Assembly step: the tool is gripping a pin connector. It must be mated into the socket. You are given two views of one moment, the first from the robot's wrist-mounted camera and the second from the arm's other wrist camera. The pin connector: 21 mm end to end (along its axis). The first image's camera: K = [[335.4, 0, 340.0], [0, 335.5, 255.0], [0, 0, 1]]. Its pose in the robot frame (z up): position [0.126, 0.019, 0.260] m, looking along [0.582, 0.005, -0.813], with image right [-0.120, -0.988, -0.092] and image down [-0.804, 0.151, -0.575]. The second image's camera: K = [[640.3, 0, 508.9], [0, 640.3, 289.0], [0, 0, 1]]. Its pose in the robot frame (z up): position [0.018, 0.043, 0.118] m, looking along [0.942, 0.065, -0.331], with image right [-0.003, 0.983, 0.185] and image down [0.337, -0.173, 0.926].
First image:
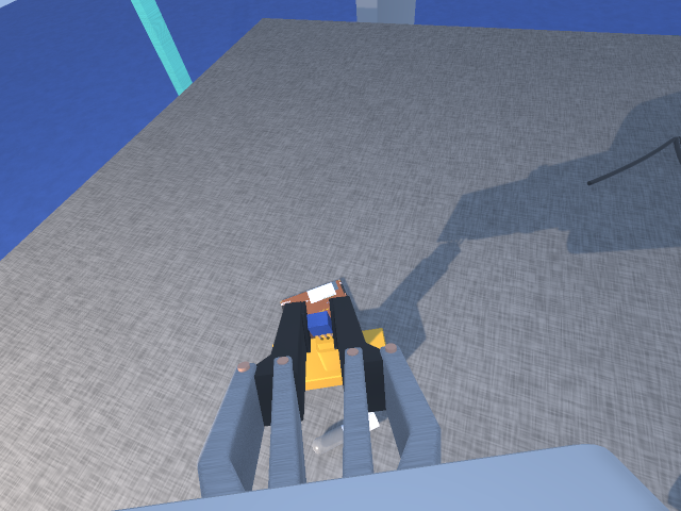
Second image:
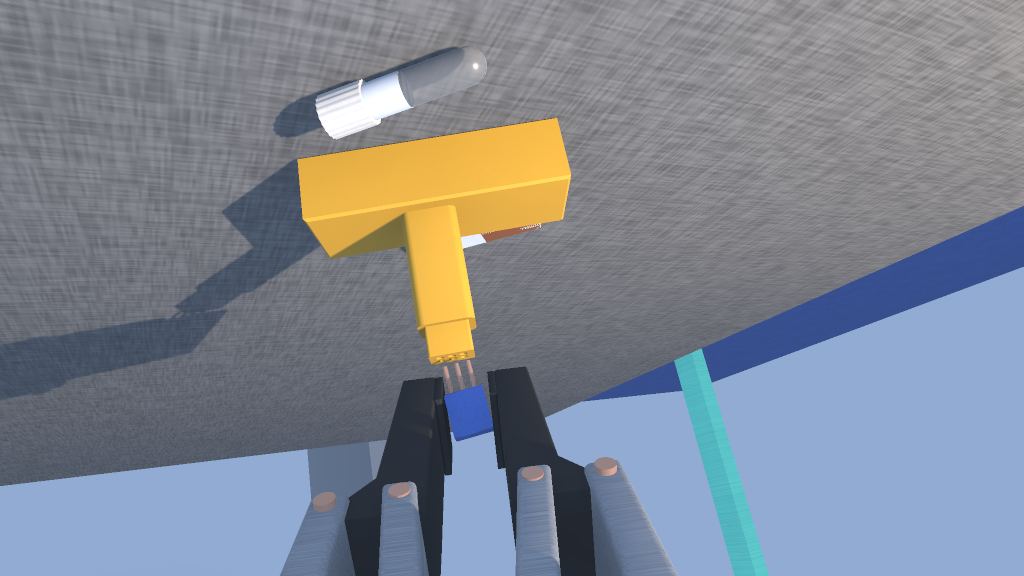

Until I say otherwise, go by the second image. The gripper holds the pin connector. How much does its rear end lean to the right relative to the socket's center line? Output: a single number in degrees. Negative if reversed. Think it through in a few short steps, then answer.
Tip at (456, 365)
20 mm back along its center line: (473, 430)
If it were straight, that would be at (467, 432)
The difference has a component of 6.5 px to the right
At about 3.49 px/mm, that's 6.5 / 3.49 = 1.9 mm
Its rear end leans asin(1.9 / 20) = 5° that way, so its tip points to the left
Answer: 5
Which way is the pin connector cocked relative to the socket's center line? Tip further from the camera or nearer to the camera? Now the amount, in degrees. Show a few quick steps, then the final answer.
If it were straight, the pin connector would be seen about 76° from end-on
It's seen about 77° from end-on
Its rear end leans 77 - 76 = 1° further from the camera, so its tip points nearer to the camera
Answer: 1° nearer
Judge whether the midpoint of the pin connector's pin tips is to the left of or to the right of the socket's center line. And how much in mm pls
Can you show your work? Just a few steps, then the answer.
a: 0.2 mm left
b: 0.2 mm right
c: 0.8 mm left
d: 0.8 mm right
Tip at (456, 365), socket at (452, 357)
Gap along the axis ≈ 2.6 mm
Pushed straight in, it lands at (455, 356)
Its miss has a component of 2.8 px to the right
Scale that way ≈ 3.35 px/mm
Offset = 2.8 / 3.35 = 0.8 mm
Answer: d
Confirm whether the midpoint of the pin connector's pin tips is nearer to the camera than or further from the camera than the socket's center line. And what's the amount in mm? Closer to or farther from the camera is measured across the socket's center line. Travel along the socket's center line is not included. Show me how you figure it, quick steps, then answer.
The second image: tip at (456, 365), socket at (452, 357)
The first image: tip at (325, 333), socket at (327, 334)
Let g be the gap along the axis, d the offset away from the second image's camera, and s the offset to the right in the second image
s ≈ 0.8 mm
In the second image it looks 2.5 mm out along the axis: 0.97 g + 0.25 d = 2.5
In the first image it looks 0.9 mm out along the axis: 0.39 g + 0.89 d + 0.21 s = 0.9
Solving: g = 2.7 mm, d = -0.3 mm
Answer: 0.3 mm nearer
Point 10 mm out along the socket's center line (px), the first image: (325, 328)
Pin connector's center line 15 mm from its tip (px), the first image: (319, 323)
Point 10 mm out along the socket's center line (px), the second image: (457, 389)
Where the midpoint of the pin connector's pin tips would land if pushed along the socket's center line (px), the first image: (326, 335)
